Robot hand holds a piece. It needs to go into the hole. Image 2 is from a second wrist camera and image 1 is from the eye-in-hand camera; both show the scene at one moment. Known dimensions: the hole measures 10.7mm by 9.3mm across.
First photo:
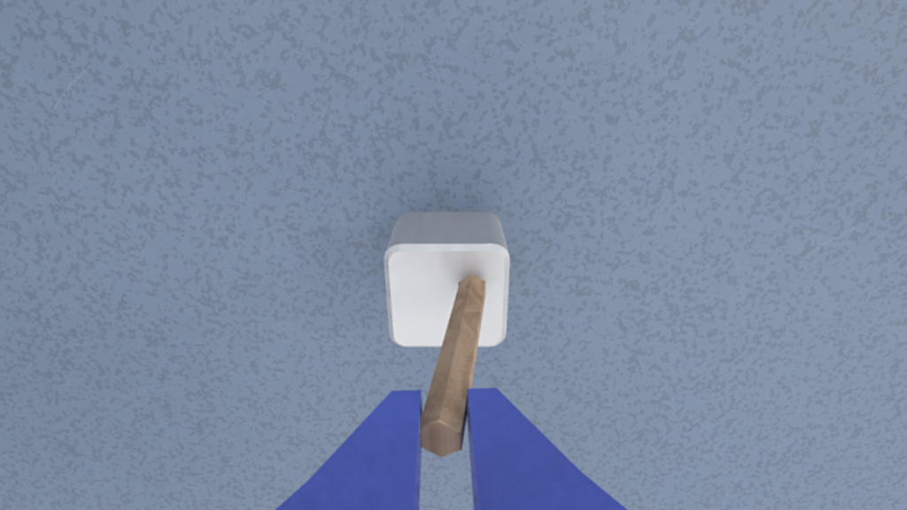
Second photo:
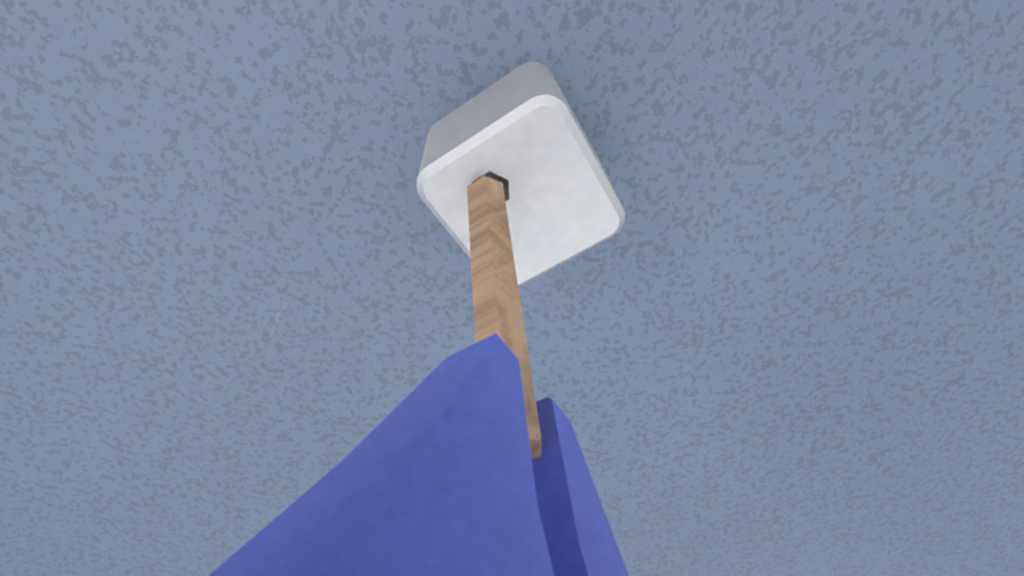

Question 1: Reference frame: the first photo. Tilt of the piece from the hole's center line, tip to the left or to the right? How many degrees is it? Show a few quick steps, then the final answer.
Tip at [473, 287]
50 mm back along its center line: [453, 375]
If it were straight, that would be at [479, 381]
The difference has a component of 25.5 px to the left
At about 3.97 px/mm, that's 25.5 / 3.97 = 6.4 mm
Its tail end leans asin(6.4 / 50) = 7° that way, so its tip points to the right
Answer: 7° right
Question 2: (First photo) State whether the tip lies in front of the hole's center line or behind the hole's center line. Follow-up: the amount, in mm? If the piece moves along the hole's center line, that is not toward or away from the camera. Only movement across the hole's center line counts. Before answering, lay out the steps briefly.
The first photo: tip at [473, 287], hole at [471, 289]
The second photo: tip at [485, 192], hole at [490, 190]
Let g be the gap along the axis, d the offset away from the first photo's camera, and s the offset to the right in the first photo
s ≈ 0.7 mm
In the first photo it looks -0.7 mm out along the axis: 0.48 g + 0.88 d = -0.7
In the second photo it looks 0.4 mm out along the axis: 0.42 g - 0.53 d - 0.74 s = 0.4
Solving: g = 0.7 mm, d = -1.2 mm
Answer: 1.2 mm in front
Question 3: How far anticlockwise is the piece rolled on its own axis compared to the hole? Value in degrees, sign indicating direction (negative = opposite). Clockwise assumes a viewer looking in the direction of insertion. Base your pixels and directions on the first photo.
2
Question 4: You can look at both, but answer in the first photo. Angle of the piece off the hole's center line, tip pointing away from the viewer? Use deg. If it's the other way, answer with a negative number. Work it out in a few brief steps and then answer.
Tip at [473, 287]
50 mm back along its center line: [453, 375]
If it were straight, that would be at [479, 381]
The difference has a component of 6.1 px toward the viewer
At about 3.17 px/mm, that's 6.1 / 3.17 = 1.9 mm
Its tail end leans asin(1.9 / 50) = 2° that way, so its tip points away from the viewer
Answer: 2
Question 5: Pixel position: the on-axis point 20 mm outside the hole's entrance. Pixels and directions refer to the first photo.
[473, 319]
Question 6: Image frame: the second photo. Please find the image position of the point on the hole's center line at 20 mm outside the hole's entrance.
[492, 229]
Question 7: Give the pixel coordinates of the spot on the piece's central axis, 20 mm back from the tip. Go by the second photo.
[490, 241]
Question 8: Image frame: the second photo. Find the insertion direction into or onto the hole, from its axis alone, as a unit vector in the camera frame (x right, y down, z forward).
[-0.05, -0.59, 0.81]
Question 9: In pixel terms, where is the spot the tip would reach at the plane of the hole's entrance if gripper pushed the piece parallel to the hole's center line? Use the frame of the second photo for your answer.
[485, 191]
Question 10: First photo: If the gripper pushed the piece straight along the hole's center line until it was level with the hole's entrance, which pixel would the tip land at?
[473, 286]
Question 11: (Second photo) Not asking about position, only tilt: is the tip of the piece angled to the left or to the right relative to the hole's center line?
left
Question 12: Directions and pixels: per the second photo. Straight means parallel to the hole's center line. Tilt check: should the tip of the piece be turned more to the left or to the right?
right
